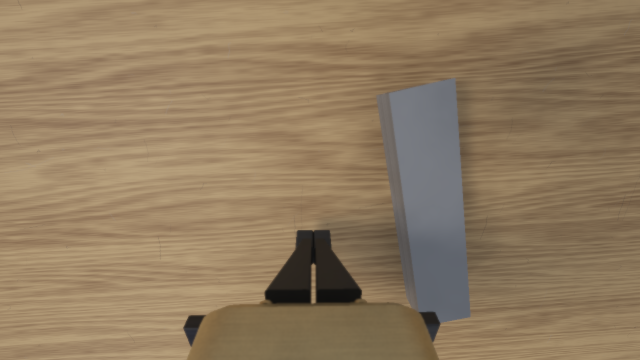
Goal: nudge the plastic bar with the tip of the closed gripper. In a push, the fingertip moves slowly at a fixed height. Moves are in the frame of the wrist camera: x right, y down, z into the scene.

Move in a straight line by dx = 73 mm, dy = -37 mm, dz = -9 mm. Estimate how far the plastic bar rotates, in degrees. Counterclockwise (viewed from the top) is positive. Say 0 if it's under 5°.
-27
